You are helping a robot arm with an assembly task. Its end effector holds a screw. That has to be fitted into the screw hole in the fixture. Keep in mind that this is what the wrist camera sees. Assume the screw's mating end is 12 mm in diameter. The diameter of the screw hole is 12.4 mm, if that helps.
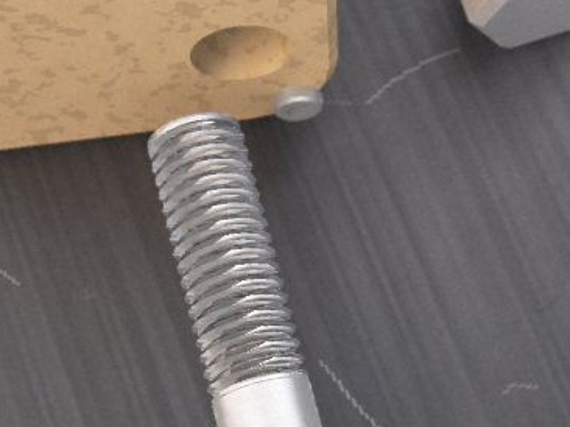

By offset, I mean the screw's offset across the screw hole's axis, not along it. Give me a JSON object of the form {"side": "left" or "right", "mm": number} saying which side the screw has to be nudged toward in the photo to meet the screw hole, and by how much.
{"side": "right", "mm": 6.7}
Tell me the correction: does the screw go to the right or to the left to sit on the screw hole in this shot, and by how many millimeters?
To the right, 6.7 millimeters
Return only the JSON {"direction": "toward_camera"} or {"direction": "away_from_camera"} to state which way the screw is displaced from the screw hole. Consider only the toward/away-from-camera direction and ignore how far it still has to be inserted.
{"direction": "away_from_camera"}
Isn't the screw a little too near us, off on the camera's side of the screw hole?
No
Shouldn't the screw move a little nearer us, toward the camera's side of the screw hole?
Yes
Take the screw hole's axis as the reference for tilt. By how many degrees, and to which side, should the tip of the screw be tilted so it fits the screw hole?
9° to the right
